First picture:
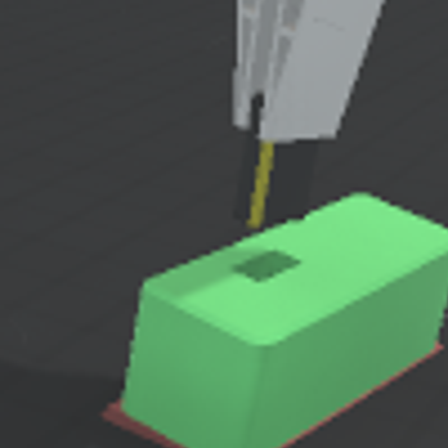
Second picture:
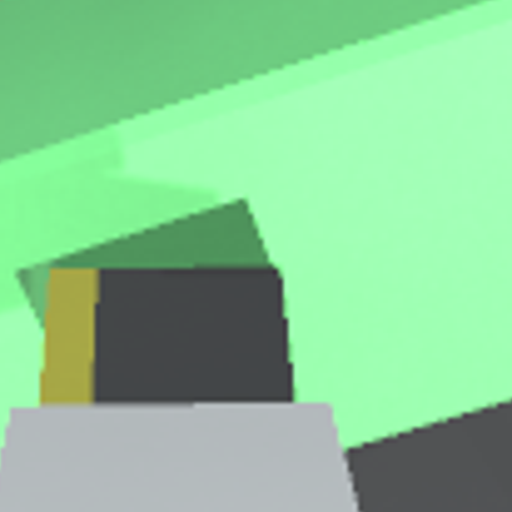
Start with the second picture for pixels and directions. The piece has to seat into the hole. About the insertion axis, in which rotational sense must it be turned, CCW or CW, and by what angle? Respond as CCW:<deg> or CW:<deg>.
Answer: CCW:19.1

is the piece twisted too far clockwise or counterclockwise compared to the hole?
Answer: clockwise

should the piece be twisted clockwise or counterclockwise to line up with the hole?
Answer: counterclockwise

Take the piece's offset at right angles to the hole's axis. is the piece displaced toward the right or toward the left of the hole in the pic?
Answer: toward the right

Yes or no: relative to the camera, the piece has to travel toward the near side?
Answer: No
